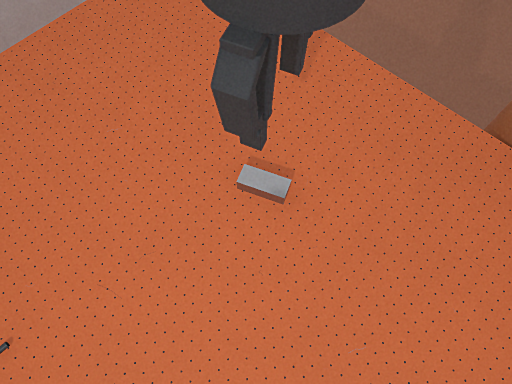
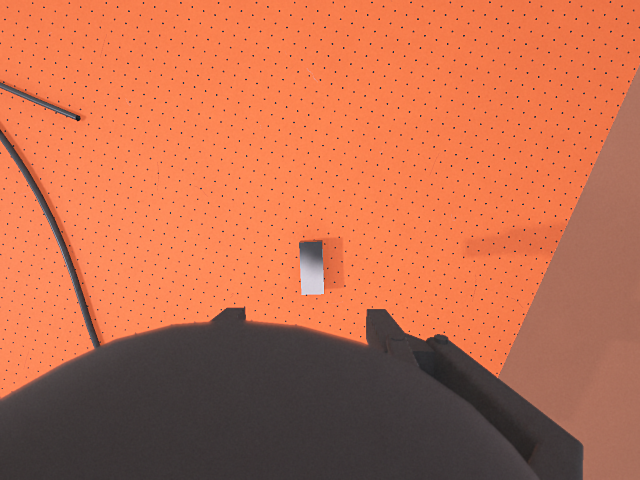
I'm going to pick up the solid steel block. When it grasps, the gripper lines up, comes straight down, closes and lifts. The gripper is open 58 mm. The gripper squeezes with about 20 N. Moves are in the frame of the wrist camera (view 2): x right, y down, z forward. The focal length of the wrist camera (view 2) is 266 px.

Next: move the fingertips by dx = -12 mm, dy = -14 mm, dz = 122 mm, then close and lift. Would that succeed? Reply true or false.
true

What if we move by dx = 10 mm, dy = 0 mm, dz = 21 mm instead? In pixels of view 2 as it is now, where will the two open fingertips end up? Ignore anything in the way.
(273, 311) and (377, 312)

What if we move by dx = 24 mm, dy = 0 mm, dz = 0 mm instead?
(295, 322) and (416, 324)
